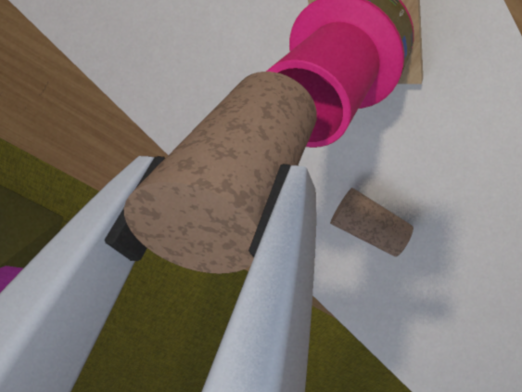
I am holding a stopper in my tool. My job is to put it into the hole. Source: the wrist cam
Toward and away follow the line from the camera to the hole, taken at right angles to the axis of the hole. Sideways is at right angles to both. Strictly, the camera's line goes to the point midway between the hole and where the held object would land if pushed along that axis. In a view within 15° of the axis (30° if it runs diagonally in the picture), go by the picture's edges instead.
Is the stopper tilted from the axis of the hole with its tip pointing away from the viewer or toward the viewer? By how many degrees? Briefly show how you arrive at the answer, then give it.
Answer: Tip at [276, 108]
30 mm back along its center line: [224, 187]
If it were straight, that would be at [213, 172]
The difference has a component of 6.4 px away from the viewer
At about 3.8 px/mm, that's 6.4 / 3.8 = 1.7 mm
Its rear end leans asin(1.7 / 30) = 3° that way, so its tip points toward the viewer
=> 3° toward
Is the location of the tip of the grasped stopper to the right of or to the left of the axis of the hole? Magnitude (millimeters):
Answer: 4.8 mm left
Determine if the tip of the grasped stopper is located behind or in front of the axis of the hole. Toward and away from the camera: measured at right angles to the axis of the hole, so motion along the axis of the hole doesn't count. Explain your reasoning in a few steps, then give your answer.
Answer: Tip at [276, 108], hole at [303, 106]
Gap along the axis ≈ 11.7 mm
Pushed straight in, it lands at [293, 90]
Its miss has a component of 5.9 px toward the viewer
Scale that way ≈ 3.04 px/mm
Offset = 5.9 / 3.04 = 1.9 mm
=> In front
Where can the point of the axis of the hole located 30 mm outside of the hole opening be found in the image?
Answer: [256, 162]
